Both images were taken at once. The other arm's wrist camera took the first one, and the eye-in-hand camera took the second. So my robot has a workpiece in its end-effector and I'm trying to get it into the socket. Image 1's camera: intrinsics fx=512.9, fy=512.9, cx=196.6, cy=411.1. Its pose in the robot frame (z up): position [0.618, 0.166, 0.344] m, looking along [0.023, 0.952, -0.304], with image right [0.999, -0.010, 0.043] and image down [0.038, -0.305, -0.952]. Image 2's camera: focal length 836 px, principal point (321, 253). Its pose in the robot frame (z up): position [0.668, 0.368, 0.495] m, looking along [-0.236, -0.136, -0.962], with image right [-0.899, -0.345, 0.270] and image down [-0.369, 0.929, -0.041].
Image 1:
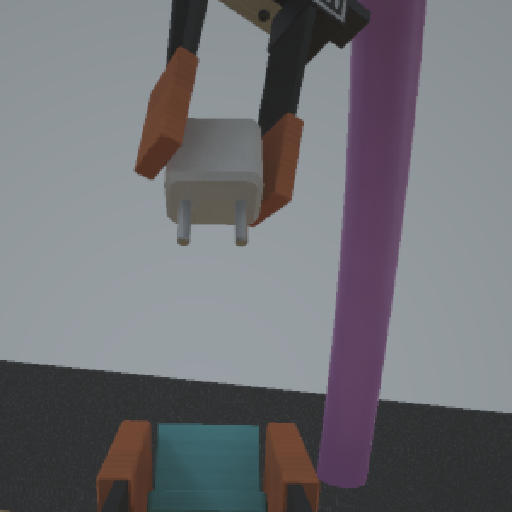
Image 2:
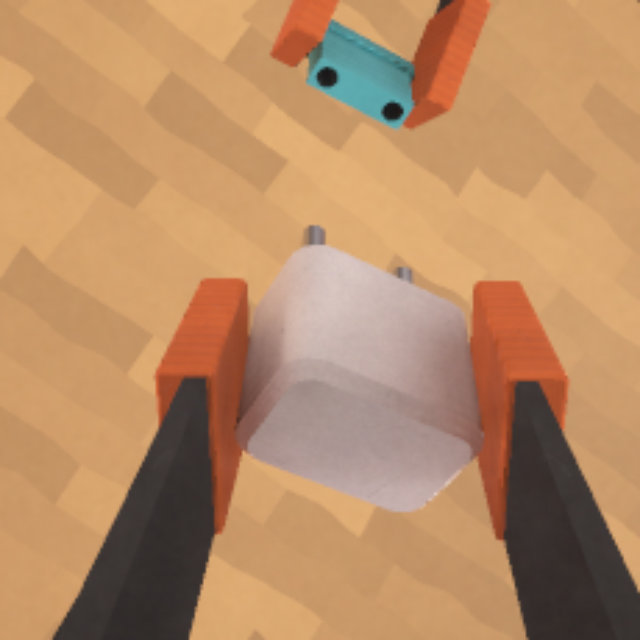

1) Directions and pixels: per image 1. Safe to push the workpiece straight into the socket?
Yes. It's lined up and straight, so push it straight in.
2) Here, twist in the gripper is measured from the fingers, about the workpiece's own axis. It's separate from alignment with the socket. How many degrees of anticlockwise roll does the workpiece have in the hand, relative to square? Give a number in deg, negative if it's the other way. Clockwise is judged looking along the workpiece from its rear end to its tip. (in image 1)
-29.9
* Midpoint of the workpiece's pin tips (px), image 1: (212, 242)
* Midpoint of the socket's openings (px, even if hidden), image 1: (208, 430)
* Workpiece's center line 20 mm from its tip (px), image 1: (213, 198)
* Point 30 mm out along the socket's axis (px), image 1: (210, 337)
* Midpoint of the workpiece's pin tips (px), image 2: (358, 253)
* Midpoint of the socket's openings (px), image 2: (360, 94)
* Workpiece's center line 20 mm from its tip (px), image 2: (358, 324)
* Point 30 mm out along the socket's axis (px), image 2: (360, 154)
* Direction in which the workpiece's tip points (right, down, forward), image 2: [0.03, -0.60, 0.80]
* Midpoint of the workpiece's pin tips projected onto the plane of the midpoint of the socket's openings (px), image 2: (358, 95)
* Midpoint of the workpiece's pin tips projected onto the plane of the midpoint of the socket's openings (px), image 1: (209, 430)
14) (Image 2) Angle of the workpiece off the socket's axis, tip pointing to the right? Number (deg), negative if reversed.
0.0
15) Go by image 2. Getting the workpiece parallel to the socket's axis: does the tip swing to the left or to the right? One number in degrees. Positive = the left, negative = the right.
0.0
